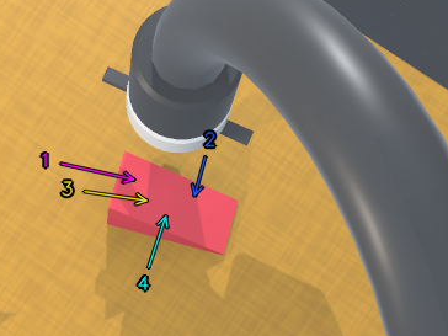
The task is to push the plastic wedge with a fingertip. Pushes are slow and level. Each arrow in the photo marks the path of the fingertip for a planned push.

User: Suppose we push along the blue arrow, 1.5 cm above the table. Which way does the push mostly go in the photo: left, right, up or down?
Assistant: down

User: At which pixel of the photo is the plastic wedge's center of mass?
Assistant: (156, 202)

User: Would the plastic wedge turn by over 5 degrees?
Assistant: Yes
